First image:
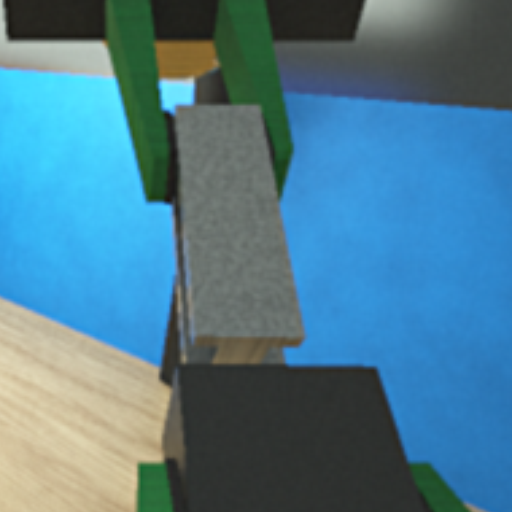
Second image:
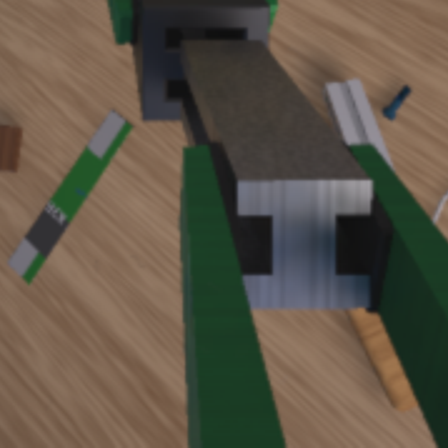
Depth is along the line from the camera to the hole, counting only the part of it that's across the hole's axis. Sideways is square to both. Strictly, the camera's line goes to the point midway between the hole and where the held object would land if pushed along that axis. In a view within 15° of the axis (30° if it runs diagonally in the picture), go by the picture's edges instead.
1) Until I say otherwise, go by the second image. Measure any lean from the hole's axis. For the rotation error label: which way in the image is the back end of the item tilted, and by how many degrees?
Right, 2.6°

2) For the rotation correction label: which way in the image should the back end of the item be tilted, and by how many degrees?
Left, 2.6°

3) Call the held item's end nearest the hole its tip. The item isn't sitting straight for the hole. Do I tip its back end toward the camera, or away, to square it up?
Away

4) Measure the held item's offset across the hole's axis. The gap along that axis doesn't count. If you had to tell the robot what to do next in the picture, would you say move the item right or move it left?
I'd say move it left.

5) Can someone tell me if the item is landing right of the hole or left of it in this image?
It's landing right of it.

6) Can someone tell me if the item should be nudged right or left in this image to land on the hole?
It should be nudged left.
